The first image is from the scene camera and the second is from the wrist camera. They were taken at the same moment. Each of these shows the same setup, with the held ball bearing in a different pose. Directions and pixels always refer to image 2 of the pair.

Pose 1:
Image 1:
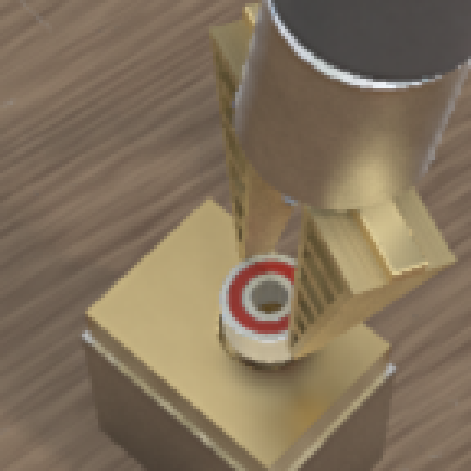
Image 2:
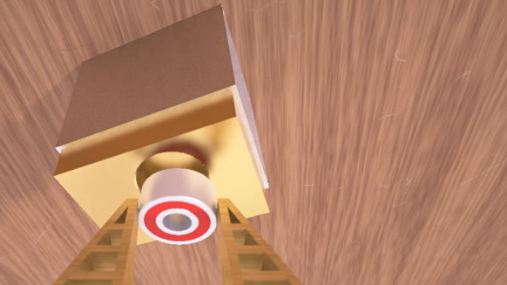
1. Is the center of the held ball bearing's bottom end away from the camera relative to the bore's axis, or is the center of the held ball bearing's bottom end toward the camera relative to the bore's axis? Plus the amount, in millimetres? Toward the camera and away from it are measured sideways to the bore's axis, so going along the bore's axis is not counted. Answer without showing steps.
toward, 0.5 mm
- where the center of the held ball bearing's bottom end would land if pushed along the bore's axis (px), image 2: (178, 180)

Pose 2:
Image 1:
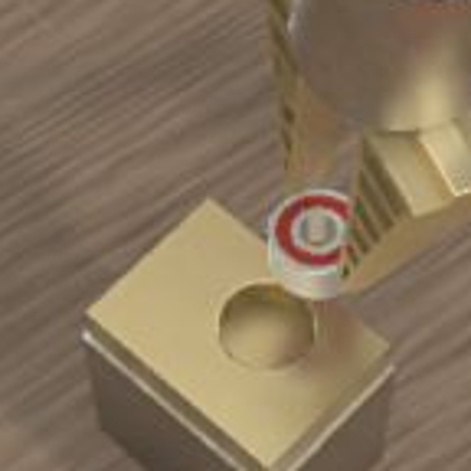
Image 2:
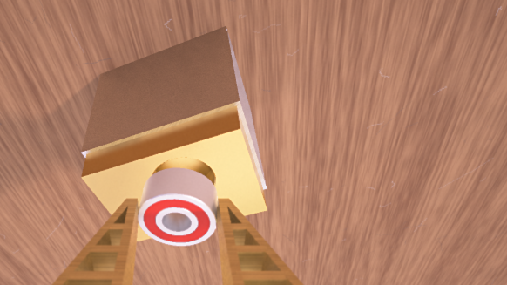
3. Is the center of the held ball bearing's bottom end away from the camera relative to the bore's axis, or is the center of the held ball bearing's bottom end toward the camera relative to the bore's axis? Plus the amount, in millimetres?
toward, 20.3 mm
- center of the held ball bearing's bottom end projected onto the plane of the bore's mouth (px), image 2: (179, 153)

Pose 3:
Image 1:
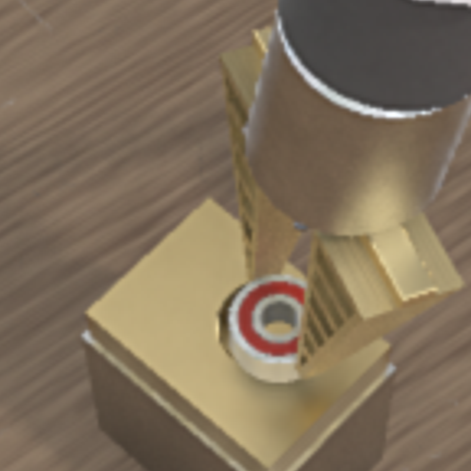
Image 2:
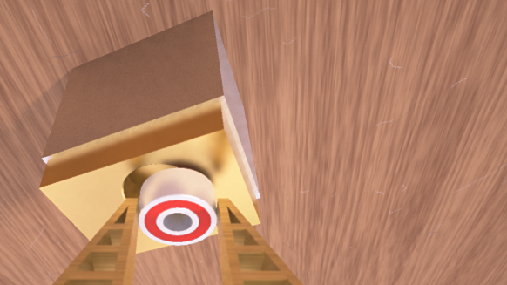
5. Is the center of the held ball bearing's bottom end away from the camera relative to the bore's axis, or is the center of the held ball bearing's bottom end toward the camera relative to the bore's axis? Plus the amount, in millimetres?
toward, 1.2 mm
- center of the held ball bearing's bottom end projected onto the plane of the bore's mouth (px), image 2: (177, 191)

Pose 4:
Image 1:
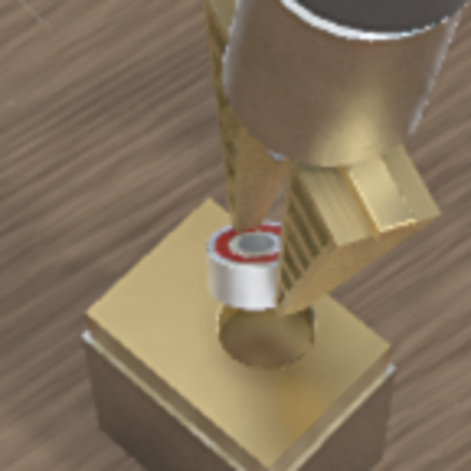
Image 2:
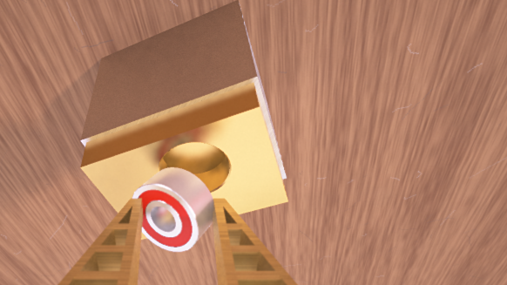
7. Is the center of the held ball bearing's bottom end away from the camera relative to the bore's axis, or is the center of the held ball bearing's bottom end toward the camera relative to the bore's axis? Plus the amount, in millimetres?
away, 0.2 mm
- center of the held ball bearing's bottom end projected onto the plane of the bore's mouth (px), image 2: (181, 171)

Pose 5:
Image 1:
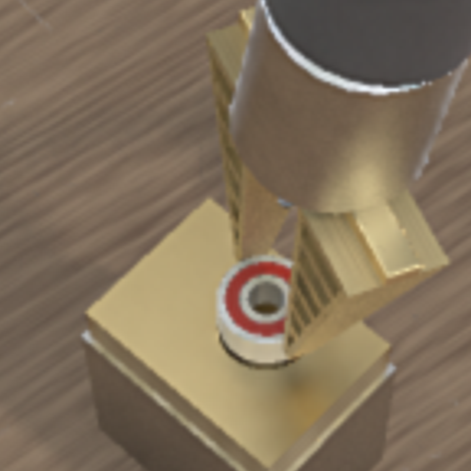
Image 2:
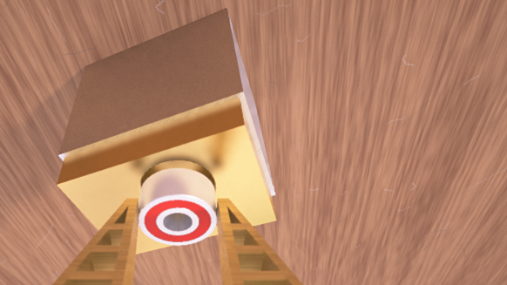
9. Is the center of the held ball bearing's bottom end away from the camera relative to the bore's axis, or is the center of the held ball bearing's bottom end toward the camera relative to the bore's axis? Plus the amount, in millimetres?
0.0 mm
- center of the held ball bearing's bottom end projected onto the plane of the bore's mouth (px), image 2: (177, 189)
